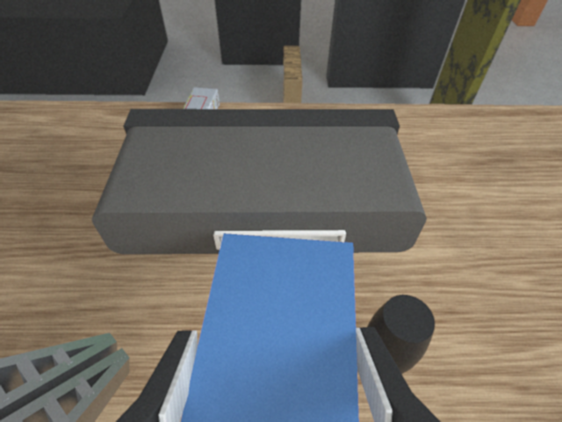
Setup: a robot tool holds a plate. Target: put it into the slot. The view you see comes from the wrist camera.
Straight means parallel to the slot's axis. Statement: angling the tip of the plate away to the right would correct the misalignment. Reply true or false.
false
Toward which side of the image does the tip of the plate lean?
Right
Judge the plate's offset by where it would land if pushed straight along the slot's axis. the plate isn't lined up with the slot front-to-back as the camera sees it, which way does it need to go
back, away from the camera
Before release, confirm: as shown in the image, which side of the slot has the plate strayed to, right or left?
Right
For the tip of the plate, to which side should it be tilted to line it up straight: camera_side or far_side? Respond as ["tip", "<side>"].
["tip", "far_side"]
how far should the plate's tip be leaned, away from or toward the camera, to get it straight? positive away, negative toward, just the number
+3°
